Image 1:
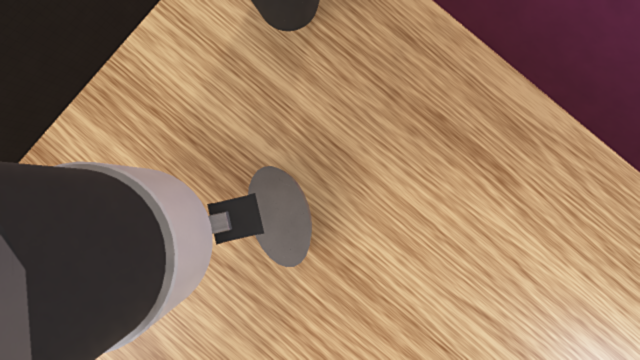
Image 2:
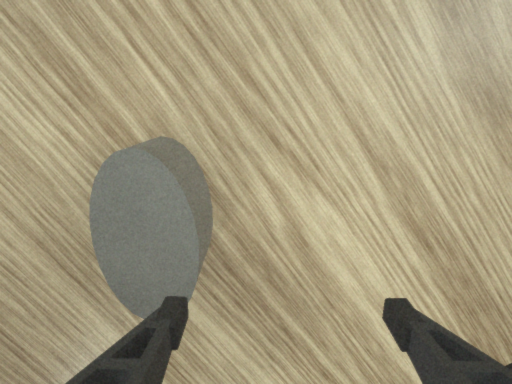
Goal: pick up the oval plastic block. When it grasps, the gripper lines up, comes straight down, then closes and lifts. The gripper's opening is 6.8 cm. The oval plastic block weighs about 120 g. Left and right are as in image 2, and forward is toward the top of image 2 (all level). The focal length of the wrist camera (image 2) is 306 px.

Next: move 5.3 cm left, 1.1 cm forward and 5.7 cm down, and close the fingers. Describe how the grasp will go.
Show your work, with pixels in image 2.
Open fingertips: (109, 219) and (240, 219)
Their height above the table: 2.0 cm
Way in: clear.
The fingers overlap it by 2.4 cm from their tips.
Width at the pads: 4.6 cm
Once gripped, the pads press on it head-on.
Weight: about 120 g
Center of mass: (160, 223), 0.2 cm horizontally from the middle of where it's gripped
The pads can hold that.
Answer: It's held firmly, and lifts cleanly.

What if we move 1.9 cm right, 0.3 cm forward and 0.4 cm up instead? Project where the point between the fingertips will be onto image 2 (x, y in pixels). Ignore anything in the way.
(343, 309)

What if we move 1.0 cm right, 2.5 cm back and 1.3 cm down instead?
(306, 339)

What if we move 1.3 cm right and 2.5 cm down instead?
(311, 270)

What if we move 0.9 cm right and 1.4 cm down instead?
(306, 285)

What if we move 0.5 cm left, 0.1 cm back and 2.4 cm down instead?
(269, 272)

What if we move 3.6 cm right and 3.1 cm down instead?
(360, 263)

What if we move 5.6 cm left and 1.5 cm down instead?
(140, 283)
